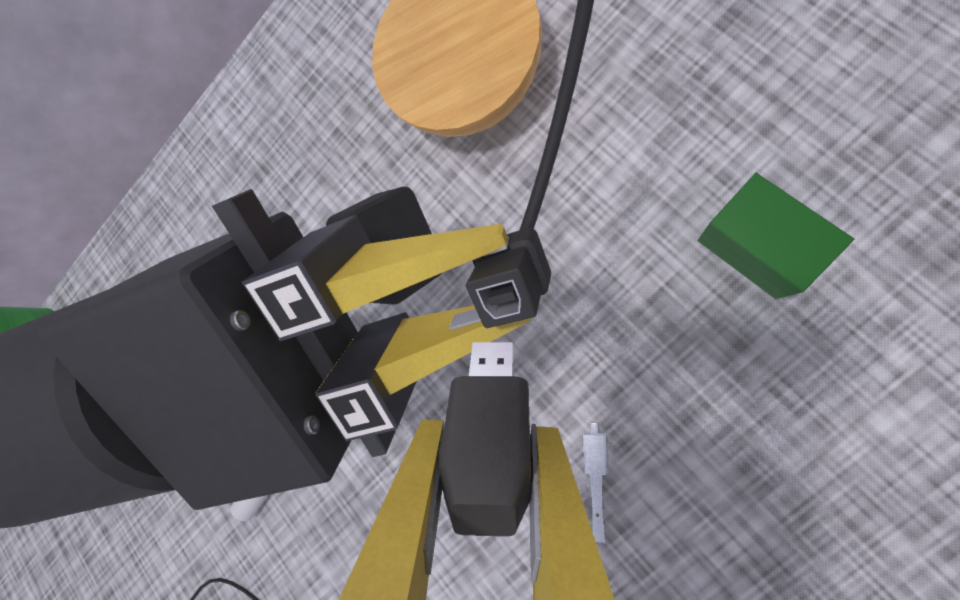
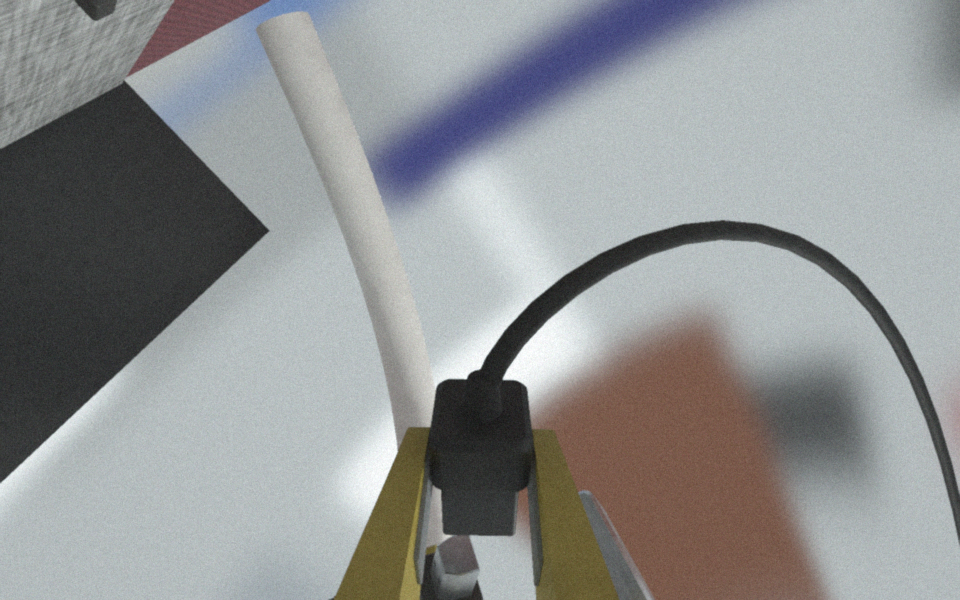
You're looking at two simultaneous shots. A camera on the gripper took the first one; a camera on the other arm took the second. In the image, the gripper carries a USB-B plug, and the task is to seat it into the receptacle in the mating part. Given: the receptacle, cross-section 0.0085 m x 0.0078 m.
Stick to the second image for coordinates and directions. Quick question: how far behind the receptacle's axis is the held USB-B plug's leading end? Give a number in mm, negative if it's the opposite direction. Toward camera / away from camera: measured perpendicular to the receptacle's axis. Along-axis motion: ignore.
-0.1
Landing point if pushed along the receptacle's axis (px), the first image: (506, 316)
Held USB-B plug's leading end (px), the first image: (493, 354)

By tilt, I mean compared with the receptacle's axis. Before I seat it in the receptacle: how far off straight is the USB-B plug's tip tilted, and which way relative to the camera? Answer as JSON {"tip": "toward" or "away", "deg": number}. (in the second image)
{"tip": "toward", "deg": 6}

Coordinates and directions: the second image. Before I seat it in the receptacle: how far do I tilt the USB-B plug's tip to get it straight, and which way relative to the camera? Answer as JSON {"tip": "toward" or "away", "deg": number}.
{"tip": "away", "deg": 6}
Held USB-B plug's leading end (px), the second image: (457, 554)

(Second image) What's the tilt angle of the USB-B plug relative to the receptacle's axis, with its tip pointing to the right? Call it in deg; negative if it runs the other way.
10
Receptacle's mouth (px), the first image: (500, 300)
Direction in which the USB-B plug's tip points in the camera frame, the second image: [0.19, -0.79, -0.58]
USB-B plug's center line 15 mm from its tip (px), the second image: (447, 587)

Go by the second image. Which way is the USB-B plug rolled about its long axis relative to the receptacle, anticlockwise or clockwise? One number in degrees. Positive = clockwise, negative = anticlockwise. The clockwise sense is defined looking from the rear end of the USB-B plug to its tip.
20

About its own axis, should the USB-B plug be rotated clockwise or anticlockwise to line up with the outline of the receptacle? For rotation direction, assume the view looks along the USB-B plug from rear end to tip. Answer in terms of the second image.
Anticlockwise
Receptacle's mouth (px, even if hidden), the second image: (479, 503)
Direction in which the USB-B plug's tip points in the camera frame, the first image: [0.05, -0.60, 0.80]
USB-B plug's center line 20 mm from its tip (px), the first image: (488, 434)
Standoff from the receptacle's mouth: 15.9 mm
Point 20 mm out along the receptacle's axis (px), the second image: (478, 565)
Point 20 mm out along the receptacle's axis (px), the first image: (482, 349)
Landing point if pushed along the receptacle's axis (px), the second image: (457, 504)
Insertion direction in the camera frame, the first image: [0.20, -0.48, 0.85]

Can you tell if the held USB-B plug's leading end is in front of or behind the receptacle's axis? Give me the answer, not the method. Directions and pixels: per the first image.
Behind

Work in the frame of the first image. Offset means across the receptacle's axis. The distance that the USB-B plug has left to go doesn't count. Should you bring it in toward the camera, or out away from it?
In toward the camera

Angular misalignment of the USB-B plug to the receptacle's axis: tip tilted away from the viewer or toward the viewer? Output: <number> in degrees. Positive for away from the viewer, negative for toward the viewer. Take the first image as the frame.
-5

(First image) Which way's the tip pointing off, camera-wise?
Toward the camera.
